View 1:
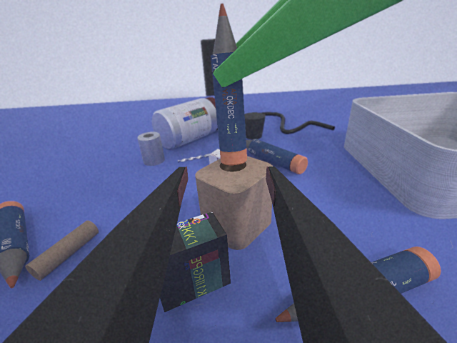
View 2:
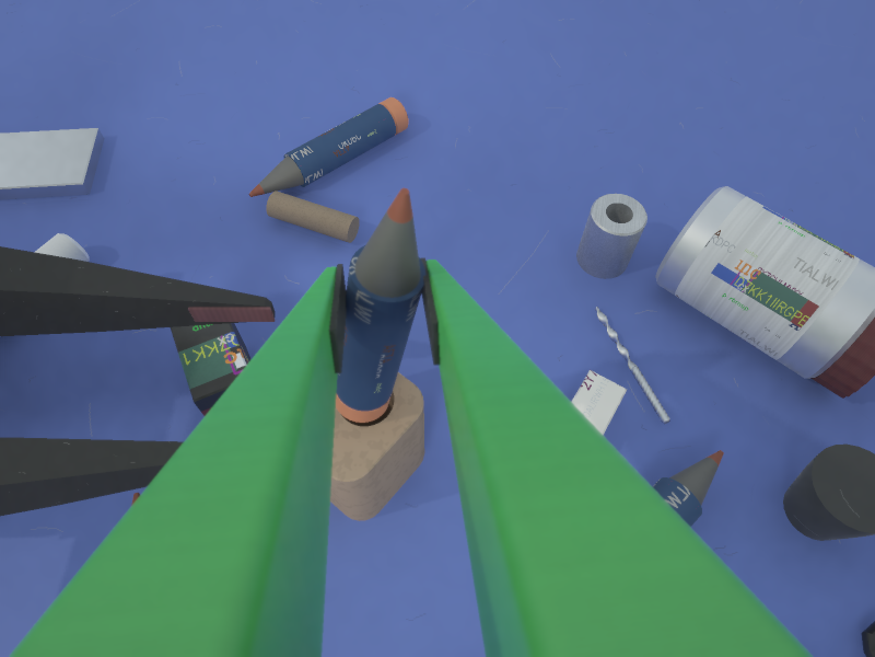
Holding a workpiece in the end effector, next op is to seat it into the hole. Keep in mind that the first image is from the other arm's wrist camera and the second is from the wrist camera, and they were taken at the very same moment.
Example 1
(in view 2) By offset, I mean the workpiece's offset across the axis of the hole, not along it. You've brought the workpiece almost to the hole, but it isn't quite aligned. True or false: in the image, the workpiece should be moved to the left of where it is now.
False
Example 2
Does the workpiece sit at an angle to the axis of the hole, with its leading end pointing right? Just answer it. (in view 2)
no
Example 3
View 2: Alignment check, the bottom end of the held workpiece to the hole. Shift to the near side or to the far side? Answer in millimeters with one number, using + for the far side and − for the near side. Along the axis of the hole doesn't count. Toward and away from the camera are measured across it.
+0.5
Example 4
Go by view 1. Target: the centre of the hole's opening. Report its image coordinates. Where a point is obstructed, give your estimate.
[233, 165]
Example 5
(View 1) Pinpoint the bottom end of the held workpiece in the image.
[234, 161]
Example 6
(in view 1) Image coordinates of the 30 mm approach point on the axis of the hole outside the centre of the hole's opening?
[230, 121]
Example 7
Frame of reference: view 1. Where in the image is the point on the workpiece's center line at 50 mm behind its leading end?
[227, 81]
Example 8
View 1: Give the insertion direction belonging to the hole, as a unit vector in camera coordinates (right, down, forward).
[0.06, 0.87, 0.50]
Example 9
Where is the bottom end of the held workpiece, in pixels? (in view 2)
[361, 398]
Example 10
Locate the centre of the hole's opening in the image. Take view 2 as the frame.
[365, 400]
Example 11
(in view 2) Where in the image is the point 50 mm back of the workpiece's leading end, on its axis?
[380, 306]
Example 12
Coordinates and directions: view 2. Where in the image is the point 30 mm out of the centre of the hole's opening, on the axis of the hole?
[356, 353]
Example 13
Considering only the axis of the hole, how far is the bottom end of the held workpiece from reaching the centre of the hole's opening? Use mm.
3.1 mm
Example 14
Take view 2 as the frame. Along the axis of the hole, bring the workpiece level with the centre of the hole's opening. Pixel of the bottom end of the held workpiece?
[362, 402]
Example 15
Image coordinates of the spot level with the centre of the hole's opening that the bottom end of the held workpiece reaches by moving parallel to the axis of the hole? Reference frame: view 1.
[234, 165]
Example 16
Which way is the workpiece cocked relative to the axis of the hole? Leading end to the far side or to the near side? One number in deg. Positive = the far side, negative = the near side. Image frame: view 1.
-10.6
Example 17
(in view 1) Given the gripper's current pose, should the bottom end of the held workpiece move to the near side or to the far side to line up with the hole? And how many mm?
far side, 1.2 mm
